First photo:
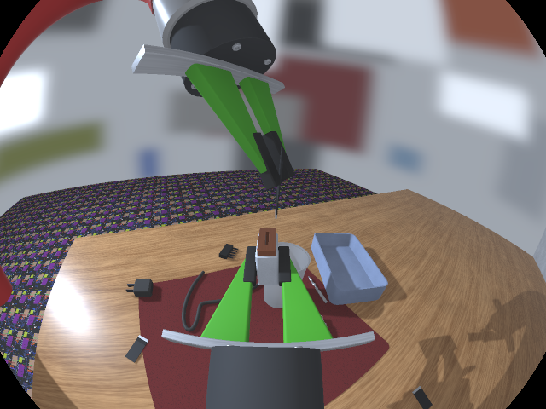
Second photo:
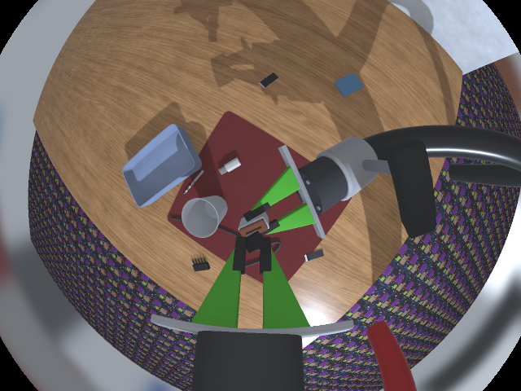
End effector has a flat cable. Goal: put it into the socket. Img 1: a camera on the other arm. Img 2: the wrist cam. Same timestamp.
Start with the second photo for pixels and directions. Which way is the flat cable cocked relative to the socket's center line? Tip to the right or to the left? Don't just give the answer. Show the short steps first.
Tip at (248, 234)
30 mm back along its center line: (255, 243)
If it were straight, that would be at (246, 251)
The difference has a component of 8.1 px to the right
At about 1.25 px/mm, that's 8.1 / 1.25 = 6.5 mm
Its rear end leans asin(6.5 / 30) = 13° that way, so its tip points to the left
Answer: Left

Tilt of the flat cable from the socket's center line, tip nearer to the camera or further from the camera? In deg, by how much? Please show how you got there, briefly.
Tip at (248, 234)
30 mm back along its center line: (255, 243)
If it were straight, that would be at (246, 251)
The difference has a component of 8.3 px nearer to the camera
At about 1.06 px/mm, that's 8.3 / 1.06 = 7.8 mm
Its rear end leans asin(7.8 / 30) = 15° that way, so its tip points further from the camera
Answer: Further, 15°

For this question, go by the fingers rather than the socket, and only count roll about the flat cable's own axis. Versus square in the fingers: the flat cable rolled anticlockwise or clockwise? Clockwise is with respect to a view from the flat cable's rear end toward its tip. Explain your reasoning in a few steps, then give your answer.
Across its tip, its midline runs from (241, 239) to (256, 230)
Square in the fingers, that would run from (239, 235) to (257, 234)
So it's rolled about 29° anticlockwise
Answer: Anticlockwise

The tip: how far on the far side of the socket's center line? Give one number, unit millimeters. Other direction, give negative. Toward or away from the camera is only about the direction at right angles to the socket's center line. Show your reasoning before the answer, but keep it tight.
The second photo: tip at (248, 234), socket at (253, 230)
The first photo: tip at (276, 209), socket at (267, 237)
Let g be the gap along the axis, d the offset away from the second photo's camera, and s the offset to the right in the second photo
s ≈ -3.9 mm
In the second photo it looks 4.7 mm out along the axis: 0.43 g + 0.9 d + 0.02 s = 4.7
In the first photo it looks 19.0 mm out along the axis: 0.84 g + 0.33 d - 0.43 s = 19.0
Solving: g = 22.8 mm, d = -5.6 mm
Answer: -5.6
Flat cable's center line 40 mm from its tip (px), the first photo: (281, 157)
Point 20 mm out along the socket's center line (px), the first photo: (266, 213)
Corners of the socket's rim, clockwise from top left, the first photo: (266, 231), (269, 231), (268, 245), (265, 245)
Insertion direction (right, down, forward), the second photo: [0.01, -0.25, 0.97]
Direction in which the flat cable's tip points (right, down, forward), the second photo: [-0.24, -0.01, 0.97]
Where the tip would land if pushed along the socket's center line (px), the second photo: (250, 225)
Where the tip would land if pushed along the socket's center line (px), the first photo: (276, 237)

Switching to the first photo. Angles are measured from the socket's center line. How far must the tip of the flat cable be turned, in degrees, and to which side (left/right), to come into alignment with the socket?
5 degrees, right

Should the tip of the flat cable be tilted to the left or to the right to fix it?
The tip should be tilted to the right.

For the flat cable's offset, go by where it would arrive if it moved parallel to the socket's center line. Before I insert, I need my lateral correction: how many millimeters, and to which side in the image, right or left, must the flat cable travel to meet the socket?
6.8 mm, left

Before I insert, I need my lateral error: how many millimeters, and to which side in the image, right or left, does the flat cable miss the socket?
6.8 mm, right
